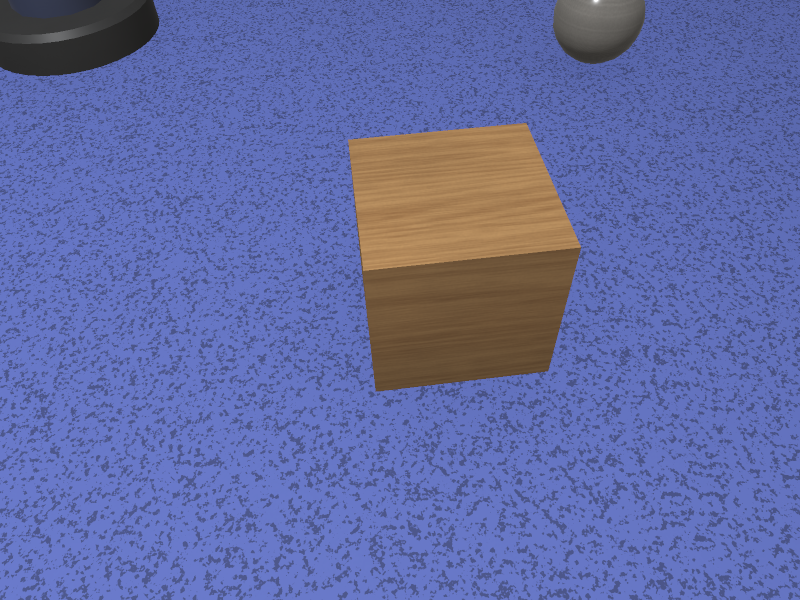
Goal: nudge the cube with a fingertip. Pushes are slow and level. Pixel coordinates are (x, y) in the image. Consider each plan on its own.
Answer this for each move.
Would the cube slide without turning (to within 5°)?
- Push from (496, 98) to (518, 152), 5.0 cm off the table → No
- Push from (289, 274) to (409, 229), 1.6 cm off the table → No
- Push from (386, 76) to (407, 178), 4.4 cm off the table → No
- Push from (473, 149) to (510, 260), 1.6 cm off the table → No
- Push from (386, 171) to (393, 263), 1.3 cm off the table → No
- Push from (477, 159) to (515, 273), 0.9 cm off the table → No
